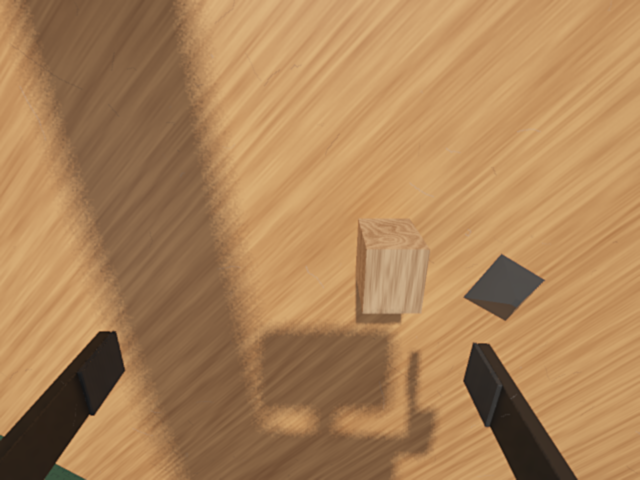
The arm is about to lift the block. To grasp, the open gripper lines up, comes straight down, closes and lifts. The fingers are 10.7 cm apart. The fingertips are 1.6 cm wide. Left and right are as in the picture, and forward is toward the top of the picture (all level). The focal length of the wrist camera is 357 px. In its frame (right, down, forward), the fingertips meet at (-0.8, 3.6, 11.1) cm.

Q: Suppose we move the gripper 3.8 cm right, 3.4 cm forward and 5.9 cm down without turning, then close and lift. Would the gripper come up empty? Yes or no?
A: Yes
